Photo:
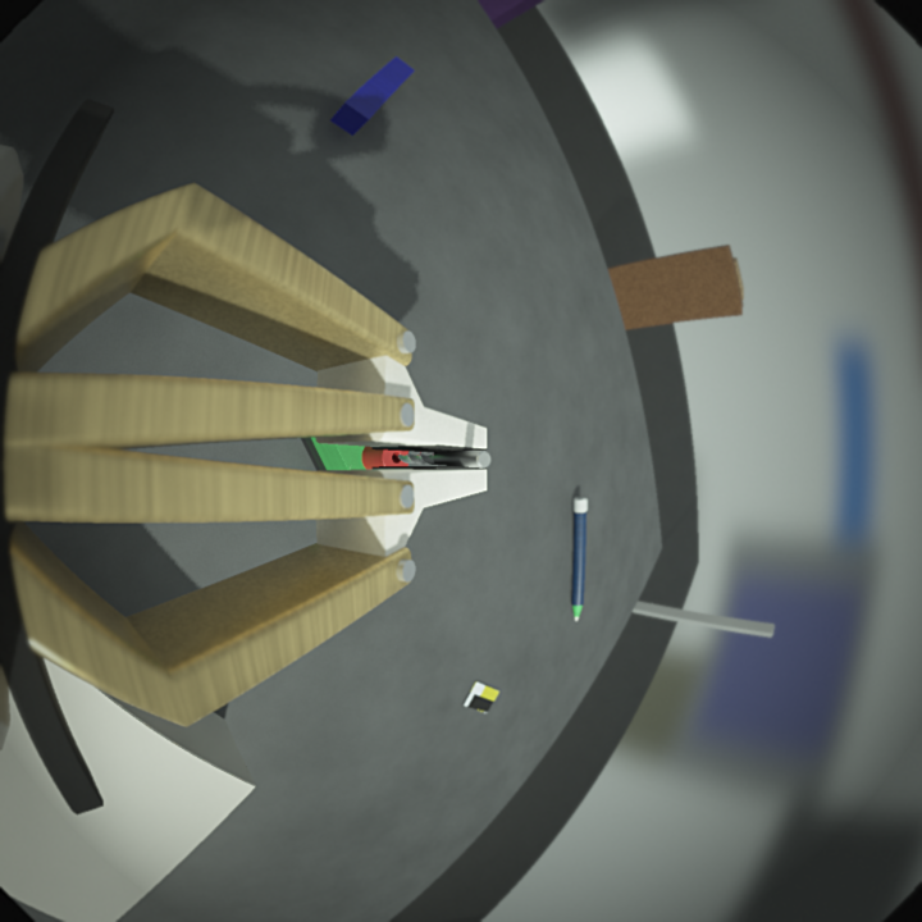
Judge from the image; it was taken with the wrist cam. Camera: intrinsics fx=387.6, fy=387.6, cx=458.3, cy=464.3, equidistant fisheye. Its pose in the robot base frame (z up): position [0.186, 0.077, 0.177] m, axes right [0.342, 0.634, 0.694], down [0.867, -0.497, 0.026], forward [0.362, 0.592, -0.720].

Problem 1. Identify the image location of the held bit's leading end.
(402, 457)

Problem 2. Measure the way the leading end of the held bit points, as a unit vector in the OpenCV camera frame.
[-0.48, -0.02, 0.88]

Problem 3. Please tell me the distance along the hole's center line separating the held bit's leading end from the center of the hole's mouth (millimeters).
9.0 mm

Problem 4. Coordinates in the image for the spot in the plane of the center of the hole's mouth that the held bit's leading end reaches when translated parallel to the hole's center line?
(389, 457)

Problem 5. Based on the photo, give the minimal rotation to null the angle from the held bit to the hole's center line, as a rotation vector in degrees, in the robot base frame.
[-13, 8, 0]

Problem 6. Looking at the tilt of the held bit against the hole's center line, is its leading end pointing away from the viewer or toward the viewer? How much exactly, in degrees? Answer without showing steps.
away, 15 deg

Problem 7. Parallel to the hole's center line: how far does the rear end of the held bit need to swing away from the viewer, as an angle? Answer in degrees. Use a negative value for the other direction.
15

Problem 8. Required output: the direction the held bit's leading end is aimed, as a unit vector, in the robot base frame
[0.13, 0.22, -0.97]

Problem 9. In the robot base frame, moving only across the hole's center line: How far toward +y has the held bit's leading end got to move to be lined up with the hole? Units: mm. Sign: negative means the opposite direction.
2.9

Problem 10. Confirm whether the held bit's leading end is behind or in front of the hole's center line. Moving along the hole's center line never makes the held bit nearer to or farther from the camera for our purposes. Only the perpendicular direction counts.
in front

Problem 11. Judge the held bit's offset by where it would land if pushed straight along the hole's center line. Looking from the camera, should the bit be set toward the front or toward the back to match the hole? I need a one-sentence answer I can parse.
It should be set toward the back.

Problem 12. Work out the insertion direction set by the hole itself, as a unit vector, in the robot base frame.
[0.00, 0.00, -1.00]
